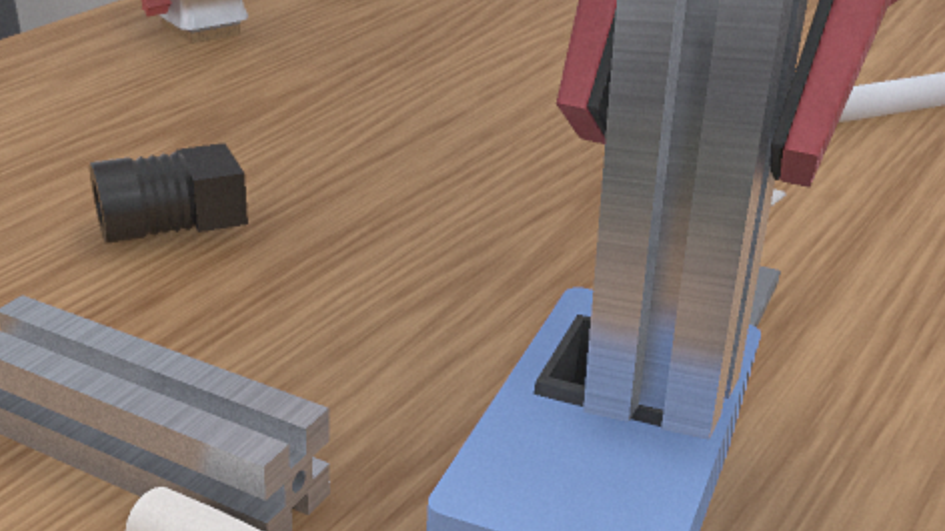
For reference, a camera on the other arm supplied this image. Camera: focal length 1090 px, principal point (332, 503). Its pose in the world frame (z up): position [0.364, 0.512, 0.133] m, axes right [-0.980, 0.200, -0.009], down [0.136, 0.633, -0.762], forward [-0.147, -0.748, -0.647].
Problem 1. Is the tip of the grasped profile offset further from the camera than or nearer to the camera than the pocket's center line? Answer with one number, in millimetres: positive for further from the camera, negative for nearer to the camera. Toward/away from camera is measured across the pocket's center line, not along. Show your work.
Bottom at (662, 394), pocket at (625, 360)
Gap along the axis ≈ 1.0 mm
Pushed straight in, it lands at (661, 399)
Its miss has a component of 31.6 px nearer to the camera
Scale that way ≈ 3.24 px/mm
Offset = 31.6 / 3.24 = 9.8 mm
Final answer: -9.8
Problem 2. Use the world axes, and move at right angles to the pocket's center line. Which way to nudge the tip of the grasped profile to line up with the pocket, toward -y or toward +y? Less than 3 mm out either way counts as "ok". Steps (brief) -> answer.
Move to the right ≈ -7.0 mm, along [-0.87, 0.50, 0.00]
Move further from the camera ≈ 9.8 mm, along [-0.50, -0.87, 0.00]
y: -7.0 × 0.5 + 9.8 × -0.87 = -12.0 mm
Final answer: -y
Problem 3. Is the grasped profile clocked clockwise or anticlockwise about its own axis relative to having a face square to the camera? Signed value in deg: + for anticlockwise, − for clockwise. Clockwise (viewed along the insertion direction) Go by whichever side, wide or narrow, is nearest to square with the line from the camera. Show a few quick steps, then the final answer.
Across its bottom, its midline runs from (602, 381) to (725, 406)
Square to the camera, that would run from (600, 388) to (726, 400)
So it's rolled about 12° clockwise
Final answer: -12
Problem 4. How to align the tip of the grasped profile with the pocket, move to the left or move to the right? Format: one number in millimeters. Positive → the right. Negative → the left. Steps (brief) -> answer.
Bottom at (662, 394), pocket at (625, 360)
Gap along the axis ≈ 1.0 mm
Pushed straight in, it lands at (661, 399)
Its miss has a component of 43.0 px to the right
Scale that way ≈ 6.13 px/mm
Offset = 43.0 / 6.13 = 7.0 mm
Final answer: -7.0
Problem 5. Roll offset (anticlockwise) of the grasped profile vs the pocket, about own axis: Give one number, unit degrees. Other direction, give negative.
-3
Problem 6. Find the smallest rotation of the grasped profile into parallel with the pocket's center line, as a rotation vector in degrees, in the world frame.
[-3, -3, 0]
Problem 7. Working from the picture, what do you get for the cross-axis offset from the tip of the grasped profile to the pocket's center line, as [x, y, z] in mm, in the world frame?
[1.2, -12.0, 0.0]
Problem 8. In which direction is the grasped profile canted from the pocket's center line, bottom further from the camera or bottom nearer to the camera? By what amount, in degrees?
nearer, 1 deg
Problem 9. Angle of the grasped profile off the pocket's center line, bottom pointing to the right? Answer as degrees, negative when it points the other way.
4
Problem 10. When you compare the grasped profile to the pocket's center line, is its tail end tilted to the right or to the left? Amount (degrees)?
left, 4 deg
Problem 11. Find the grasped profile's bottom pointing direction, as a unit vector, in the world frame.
[-0.05, 0.05, -1.00]
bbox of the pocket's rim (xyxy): [548, 319, 699, 407]
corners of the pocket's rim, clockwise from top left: (583, 319), (699, 345), (672, 407), (548, 376)
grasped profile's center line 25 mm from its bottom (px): (681, 252)
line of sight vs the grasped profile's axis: 58 deg
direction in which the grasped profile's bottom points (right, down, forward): [0.07, 0.79, 0.61]
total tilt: 4 deg
